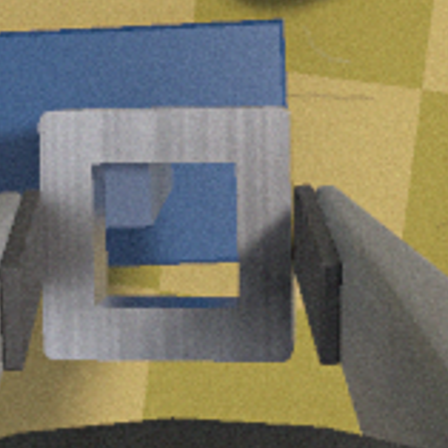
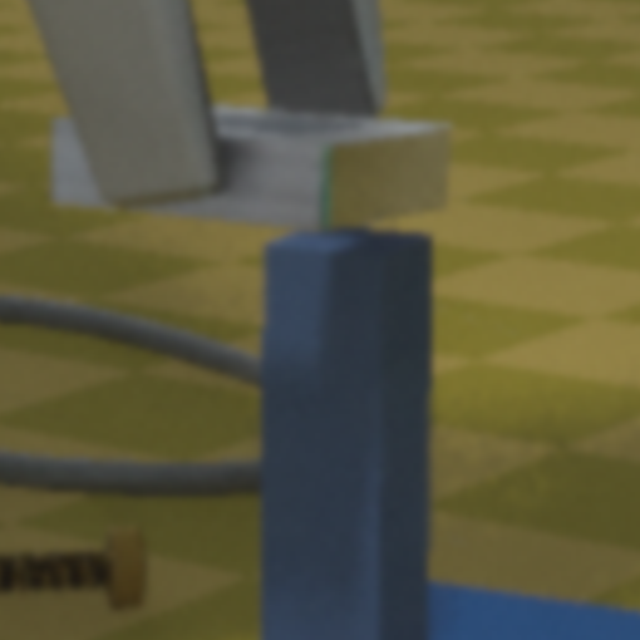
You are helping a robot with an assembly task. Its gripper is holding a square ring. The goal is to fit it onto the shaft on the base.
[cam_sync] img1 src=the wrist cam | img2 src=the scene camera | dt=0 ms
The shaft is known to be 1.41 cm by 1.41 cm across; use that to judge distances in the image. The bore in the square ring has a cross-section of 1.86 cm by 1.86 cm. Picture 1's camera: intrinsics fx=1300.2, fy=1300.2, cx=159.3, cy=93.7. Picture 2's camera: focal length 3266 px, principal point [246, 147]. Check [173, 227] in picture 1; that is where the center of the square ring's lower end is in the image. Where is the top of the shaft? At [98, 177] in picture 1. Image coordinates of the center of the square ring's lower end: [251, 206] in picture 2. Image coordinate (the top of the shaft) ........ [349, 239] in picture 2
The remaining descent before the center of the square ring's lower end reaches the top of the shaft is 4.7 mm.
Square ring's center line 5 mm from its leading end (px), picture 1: [168, 231]
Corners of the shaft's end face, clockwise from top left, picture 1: [46, 128], [147, 124], [151, 225], [50, 229]
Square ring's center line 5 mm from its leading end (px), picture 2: [253, 159]
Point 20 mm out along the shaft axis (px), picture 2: [351, 55]
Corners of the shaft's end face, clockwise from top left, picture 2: [262, 244], [317, 222], [434, 233], [383, 256]
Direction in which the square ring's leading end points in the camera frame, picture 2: [-0.04, 0.99, 0.09]
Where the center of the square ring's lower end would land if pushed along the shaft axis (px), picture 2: [251, 250]
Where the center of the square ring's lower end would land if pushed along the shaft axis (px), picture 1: [175, 223]

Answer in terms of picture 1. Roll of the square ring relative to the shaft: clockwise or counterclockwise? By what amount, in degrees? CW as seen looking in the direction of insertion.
1.4 degrees clockwise

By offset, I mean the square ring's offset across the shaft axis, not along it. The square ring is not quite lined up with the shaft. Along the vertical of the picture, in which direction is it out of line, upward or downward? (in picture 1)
Downward

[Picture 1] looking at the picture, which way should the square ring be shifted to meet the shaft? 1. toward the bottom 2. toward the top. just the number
2

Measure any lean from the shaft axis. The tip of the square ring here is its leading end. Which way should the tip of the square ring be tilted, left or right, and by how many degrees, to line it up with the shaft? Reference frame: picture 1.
Left, 4.8 degrees

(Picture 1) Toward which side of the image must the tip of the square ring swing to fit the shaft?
Left

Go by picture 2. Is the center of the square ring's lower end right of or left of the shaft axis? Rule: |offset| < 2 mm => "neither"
Left

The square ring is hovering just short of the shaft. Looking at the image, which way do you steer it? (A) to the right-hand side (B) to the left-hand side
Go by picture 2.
A
